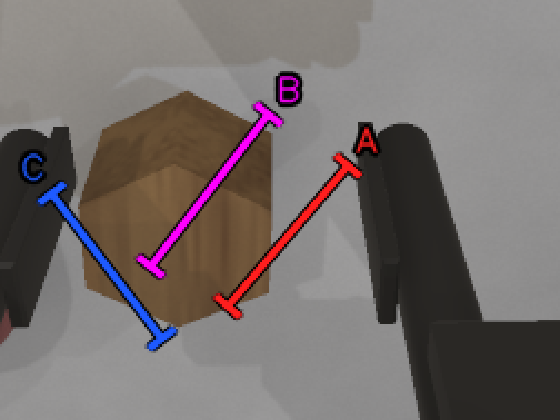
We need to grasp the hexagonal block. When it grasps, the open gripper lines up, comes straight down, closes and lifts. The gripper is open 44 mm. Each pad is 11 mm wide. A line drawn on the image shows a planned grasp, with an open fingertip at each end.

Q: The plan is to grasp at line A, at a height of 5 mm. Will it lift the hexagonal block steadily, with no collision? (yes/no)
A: no
